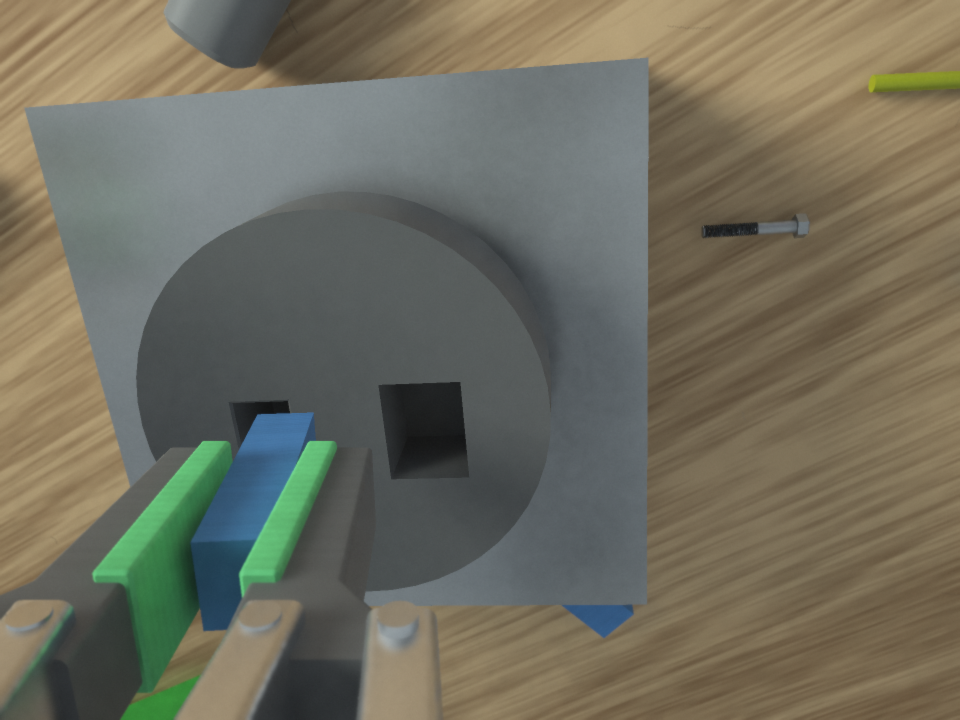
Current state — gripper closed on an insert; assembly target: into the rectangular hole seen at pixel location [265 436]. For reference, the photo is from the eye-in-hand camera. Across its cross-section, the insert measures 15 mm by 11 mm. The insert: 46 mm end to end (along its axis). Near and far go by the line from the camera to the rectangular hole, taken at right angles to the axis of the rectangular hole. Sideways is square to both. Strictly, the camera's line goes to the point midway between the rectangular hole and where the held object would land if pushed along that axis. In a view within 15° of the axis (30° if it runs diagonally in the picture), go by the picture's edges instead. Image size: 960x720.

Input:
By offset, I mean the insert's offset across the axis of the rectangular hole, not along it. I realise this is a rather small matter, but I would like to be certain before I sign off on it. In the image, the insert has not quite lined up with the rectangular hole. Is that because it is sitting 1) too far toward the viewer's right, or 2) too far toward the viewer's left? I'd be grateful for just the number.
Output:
1

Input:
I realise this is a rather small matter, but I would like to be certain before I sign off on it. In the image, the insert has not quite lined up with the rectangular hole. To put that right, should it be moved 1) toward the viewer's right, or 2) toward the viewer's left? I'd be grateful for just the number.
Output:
2

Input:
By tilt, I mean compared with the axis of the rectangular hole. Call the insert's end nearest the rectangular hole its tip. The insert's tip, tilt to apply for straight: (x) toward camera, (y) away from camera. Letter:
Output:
x

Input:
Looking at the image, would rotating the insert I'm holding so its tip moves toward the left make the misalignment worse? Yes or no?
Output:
Yes

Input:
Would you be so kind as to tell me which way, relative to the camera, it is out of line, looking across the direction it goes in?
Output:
Toward the camera

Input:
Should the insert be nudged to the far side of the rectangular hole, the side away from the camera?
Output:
Yes

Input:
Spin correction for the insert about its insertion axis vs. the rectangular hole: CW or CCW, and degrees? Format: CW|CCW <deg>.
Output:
CCW 4

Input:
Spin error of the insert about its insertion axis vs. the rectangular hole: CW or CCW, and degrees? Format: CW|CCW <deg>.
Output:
CW 4

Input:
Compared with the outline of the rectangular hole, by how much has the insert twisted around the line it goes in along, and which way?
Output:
Clockwise, 4°.
